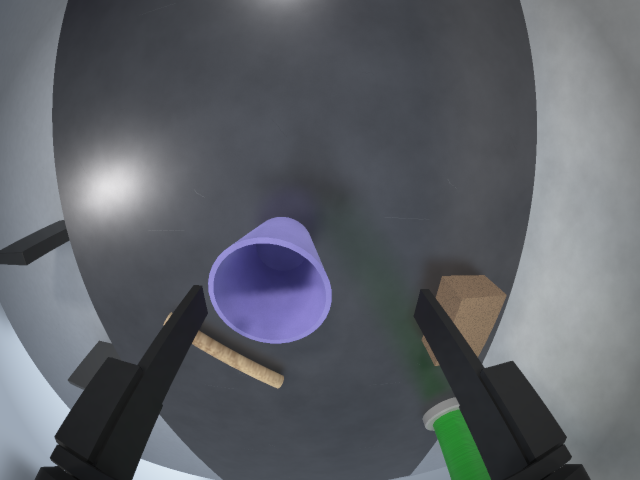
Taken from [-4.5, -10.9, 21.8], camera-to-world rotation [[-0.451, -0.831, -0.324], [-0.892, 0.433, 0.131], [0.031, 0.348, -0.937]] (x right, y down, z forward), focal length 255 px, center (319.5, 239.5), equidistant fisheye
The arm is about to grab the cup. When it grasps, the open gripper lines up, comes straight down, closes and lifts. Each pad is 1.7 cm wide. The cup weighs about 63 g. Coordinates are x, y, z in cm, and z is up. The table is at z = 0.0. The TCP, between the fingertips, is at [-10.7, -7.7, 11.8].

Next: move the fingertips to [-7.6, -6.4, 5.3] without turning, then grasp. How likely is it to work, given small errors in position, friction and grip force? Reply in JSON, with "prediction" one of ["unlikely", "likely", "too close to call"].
{"prediction": "unlikely"}

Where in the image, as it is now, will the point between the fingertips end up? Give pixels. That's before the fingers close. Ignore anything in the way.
[273, 221]

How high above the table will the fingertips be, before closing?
5.3 cm
